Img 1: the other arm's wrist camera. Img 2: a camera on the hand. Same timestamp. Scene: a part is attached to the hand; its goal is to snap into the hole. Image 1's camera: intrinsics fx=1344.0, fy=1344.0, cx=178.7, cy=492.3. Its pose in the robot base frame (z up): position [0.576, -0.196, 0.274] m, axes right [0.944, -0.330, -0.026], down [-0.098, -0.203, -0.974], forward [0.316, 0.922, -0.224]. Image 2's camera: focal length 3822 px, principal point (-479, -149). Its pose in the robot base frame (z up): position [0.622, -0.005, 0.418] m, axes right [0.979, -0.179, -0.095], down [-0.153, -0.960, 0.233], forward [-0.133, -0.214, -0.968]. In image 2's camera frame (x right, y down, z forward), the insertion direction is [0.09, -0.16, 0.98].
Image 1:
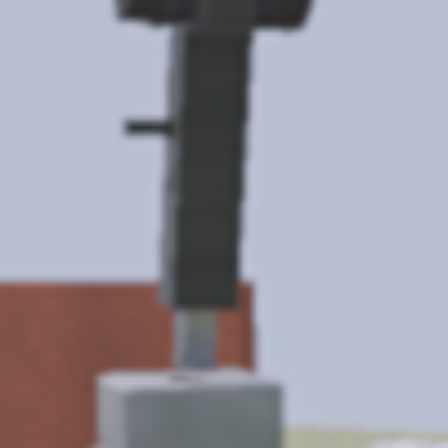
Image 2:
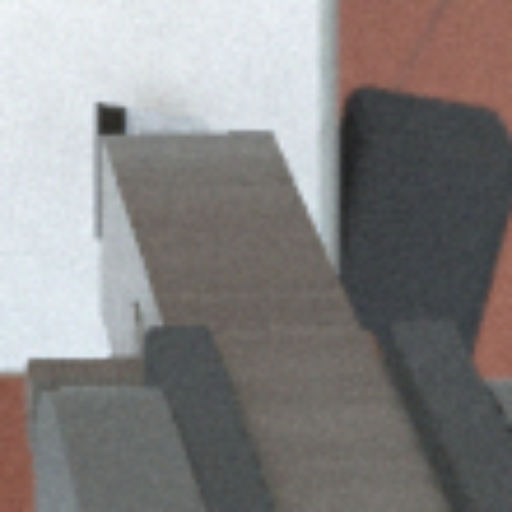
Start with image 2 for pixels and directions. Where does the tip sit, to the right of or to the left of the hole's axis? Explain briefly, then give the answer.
Tip at (165, 166), hole at (139, 170)
Gap along the axis ≈ 1.0 mm
Pushed straight in, it lands at (163, 160)
Its miss has a component of 23.6 px to the right
Scale that way ≈ 22.66 px/mm
Offset = 23.6 / 22.66 = 1.0 mm
=> right

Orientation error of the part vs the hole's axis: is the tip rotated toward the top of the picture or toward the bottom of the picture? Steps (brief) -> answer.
Tip at (165, 166)
30 mm back along its center line: (271, 461)
If it were straight, that would be at (230, 367)
The difference has a component of 94.6 px toward the bottom of the picture
At about 26.23 px/mm, that's 94.6 / 26.23 = 3.6 mm
Its rear end leans asin(3.6 / 30) = 7° that way, so its tip points toward the top of the picture
=> up

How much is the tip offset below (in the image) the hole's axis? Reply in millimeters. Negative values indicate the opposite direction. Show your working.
Tip at (165, 166), hole at (139, 170)
Gap along the axis ≈ 1.0 mm
Pushed straight in, it lands at (163, 160)
Its miss has a component of 10.6 px toward the top of the picture
Scale that way ≈ 21.82 px/mm
Offset = 10.6 / 21.82 = 0.5 mm
=> -0.5

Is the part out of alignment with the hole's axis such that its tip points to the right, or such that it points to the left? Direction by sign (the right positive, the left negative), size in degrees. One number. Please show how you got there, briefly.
Tip at (165, 166)
30 mm back along its center line: (271, 461)
If it were straight, that would be at (230, 367)
The difference has a component of 44.9 px to the right
At about 27.6 px/mm, that's 44.9 / 27.6 = 1.6 mm
Its rear end leans asin(1.6 / 30) = 3° that way, so its tip points to the left
=> -3
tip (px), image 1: (194, 367)
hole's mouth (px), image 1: (185, 377)
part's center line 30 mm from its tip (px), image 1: (208, 78)
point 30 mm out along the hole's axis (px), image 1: (178, 90)
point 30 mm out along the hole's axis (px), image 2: (199, 371)
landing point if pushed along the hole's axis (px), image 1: (194, 377)

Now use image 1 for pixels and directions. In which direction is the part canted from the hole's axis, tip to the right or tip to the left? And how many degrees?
left, 4°

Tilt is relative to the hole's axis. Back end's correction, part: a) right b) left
b
